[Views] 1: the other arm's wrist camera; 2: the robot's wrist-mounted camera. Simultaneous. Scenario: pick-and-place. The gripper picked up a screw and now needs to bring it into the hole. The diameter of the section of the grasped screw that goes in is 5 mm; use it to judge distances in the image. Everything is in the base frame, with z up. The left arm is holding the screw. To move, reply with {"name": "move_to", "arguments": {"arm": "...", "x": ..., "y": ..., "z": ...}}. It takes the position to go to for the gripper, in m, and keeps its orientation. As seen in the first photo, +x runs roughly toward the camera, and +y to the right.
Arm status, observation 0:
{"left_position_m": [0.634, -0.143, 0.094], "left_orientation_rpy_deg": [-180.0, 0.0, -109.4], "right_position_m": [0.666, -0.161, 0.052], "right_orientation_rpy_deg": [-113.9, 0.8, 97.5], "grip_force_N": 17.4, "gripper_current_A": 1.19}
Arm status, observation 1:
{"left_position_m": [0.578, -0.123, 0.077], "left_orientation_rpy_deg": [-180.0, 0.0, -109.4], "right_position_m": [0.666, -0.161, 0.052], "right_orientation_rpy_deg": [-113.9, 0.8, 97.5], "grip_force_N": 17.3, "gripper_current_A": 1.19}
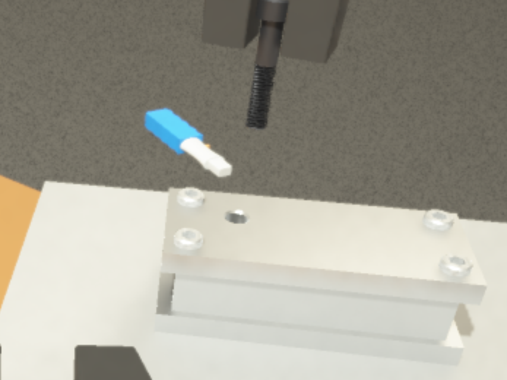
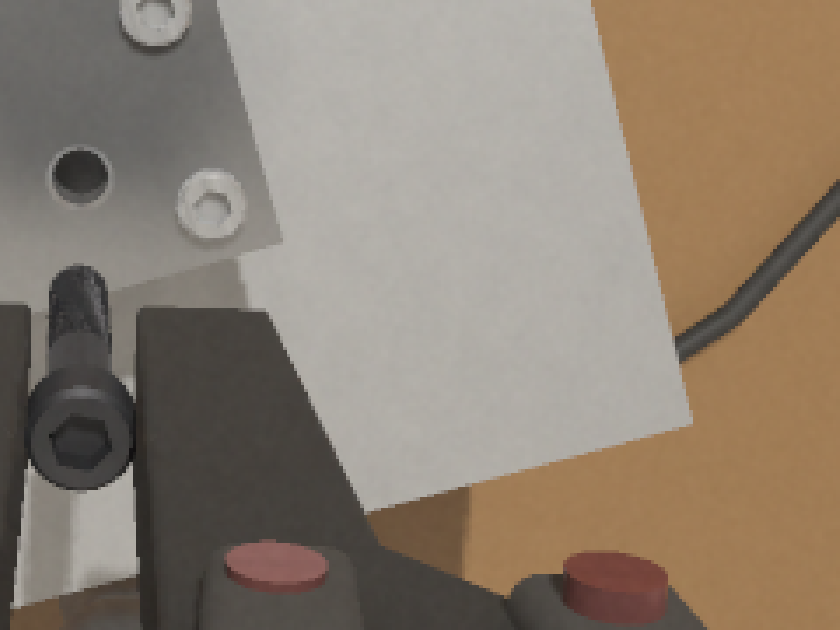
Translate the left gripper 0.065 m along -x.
{"name": "move_to", "arguments": {"arm": "left", "x": 0.513, "y": -0.123, "z": 0.077}}
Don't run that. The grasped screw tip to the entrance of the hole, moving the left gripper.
{"name": "move_to", "arguments": {"arm": "left", "x": 0.583, "y": -0.125, "z": 0.056}}
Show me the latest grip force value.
17.3 N
